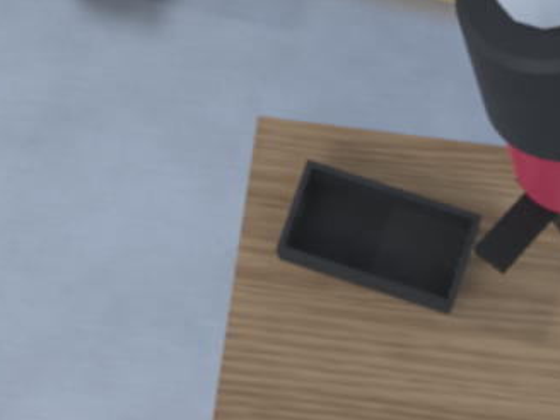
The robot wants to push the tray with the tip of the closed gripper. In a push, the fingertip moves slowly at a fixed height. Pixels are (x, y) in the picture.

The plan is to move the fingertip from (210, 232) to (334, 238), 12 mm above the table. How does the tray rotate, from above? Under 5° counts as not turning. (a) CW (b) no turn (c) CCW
b
